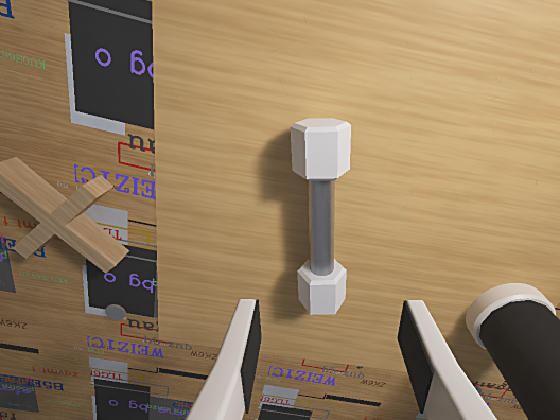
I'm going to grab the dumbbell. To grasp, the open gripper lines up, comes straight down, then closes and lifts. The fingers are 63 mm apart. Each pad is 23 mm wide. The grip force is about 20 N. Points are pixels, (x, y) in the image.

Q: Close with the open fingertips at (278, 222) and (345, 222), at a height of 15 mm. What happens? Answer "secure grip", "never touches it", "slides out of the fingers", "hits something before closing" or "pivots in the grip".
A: secure grip
